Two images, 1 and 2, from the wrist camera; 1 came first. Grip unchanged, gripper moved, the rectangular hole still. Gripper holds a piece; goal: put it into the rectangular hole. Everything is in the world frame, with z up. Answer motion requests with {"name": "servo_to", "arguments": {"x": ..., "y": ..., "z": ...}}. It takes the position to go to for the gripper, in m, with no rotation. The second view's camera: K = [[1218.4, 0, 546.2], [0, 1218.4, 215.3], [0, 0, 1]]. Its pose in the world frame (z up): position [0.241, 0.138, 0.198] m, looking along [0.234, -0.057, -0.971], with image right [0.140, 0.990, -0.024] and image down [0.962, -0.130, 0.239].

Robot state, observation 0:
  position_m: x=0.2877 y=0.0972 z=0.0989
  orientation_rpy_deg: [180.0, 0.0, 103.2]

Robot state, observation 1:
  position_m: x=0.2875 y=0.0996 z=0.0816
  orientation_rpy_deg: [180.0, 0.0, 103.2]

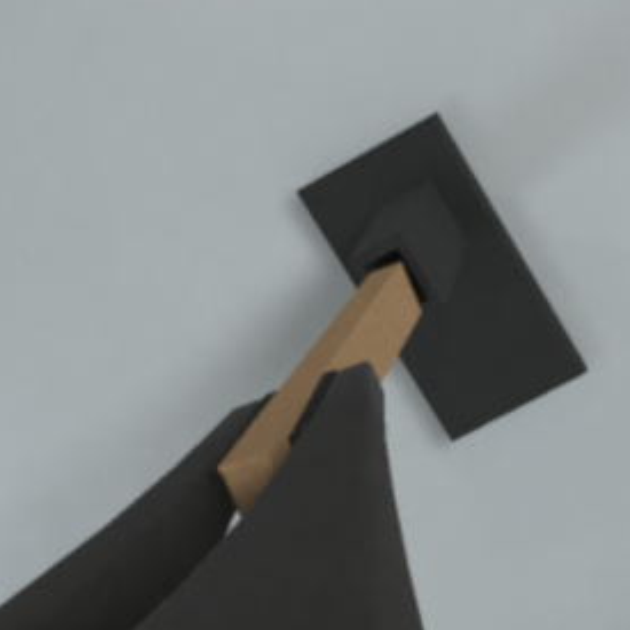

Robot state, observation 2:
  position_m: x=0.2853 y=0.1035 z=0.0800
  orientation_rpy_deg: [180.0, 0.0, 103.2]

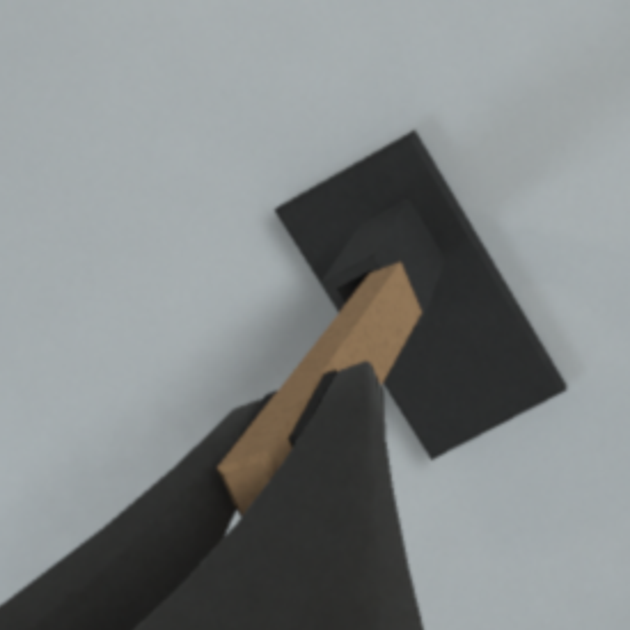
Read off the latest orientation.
[180.0, 0.0, 103.2]
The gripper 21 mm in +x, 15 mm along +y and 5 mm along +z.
{"name": "servo_to", "arguments": {"x": 0.3063, "y": 0.1185, "z": 0.0850}}
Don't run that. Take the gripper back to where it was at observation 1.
{"name": "servo_to", "arguments": {"x": 0.2875, "y": 0.0996, "z": 0.0816}}
